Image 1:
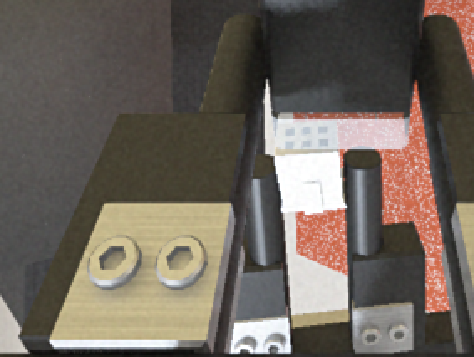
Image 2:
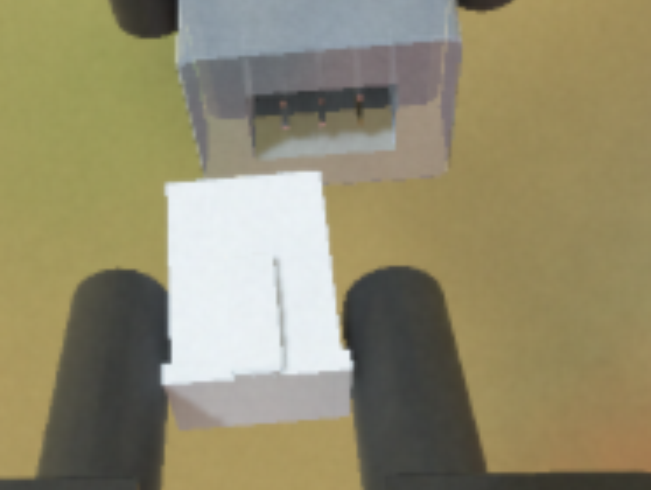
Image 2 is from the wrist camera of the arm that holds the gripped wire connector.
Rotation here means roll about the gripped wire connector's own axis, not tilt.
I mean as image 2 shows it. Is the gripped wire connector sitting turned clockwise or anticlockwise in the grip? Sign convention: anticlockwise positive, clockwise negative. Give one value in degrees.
3
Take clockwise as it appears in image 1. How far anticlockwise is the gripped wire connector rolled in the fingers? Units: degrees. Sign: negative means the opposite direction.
-3
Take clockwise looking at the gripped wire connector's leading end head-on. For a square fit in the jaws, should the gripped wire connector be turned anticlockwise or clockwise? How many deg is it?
anticlockwise, 3 degrees
